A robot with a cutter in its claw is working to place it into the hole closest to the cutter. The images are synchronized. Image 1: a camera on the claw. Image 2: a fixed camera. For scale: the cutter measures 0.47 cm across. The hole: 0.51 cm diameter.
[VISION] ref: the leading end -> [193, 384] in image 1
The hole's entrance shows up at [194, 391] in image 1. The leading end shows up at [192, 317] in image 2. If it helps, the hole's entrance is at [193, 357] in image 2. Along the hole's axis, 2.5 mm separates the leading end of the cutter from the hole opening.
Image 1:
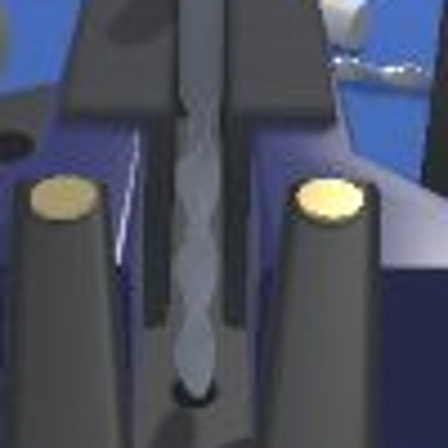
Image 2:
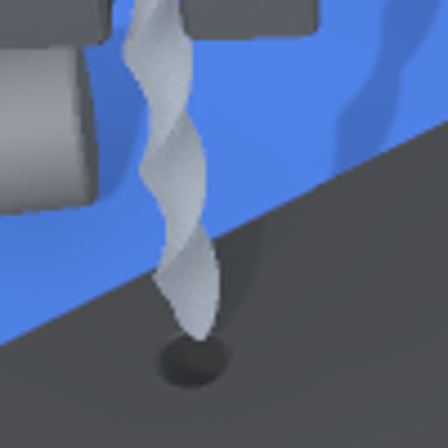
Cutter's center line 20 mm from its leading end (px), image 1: [196, 238]
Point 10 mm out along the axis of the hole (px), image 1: [198, 320]
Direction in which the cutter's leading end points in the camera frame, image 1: [-0.04, 0.93, 0.37]
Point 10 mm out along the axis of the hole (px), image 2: [176, 271]
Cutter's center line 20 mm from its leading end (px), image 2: [168, 133]
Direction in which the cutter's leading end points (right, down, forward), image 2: [0.02, 0.72, 0.69]
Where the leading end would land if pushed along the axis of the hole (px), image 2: [196, 338]
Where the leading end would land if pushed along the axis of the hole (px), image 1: [192, 401]
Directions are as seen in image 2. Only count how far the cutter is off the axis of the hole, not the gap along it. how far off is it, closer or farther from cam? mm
farther, 1.7 mm
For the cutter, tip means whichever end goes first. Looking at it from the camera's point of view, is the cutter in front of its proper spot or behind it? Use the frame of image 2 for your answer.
behind
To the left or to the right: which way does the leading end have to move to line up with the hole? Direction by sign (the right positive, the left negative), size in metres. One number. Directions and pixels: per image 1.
0.0001
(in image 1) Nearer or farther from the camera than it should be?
nearer
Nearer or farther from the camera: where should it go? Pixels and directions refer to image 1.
farther
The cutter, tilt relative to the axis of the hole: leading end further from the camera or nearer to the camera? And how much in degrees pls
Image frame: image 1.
0°
